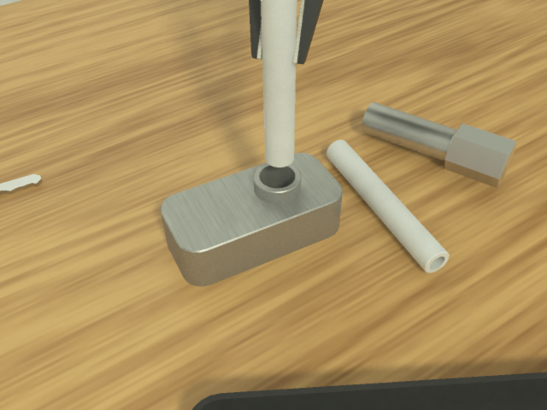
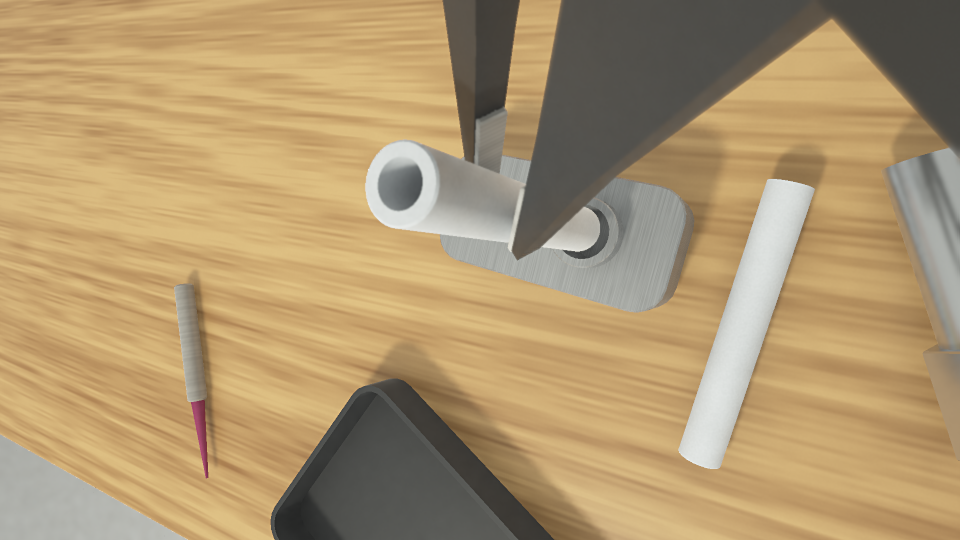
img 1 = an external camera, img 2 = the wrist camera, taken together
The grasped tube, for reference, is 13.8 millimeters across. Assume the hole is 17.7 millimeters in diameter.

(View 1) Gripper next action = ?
It's lined up and straight, so push it straight in.
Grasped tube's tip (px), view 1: [279, 157]
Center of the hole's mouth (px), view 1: [277, 175]
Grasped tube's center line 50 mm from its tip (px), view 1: [279, 65]
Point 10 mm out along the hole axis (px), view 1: [277, 160]
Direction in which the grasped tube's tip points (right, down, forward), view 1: [0.01, 0.72, 0.70]
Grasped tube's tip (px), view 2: [577, 228]
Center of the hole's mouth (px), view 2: [582, 231]
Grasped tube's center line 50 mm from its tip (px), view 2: [514, 212]
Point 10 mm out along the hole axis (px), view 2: [572, 229]
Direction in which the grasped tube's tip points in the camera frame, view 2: [0.45, 0.01, 0.89]
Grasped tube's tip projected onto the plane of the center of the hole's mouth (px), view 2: [587, 231]
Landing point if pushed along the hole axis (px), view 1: [279, 174]
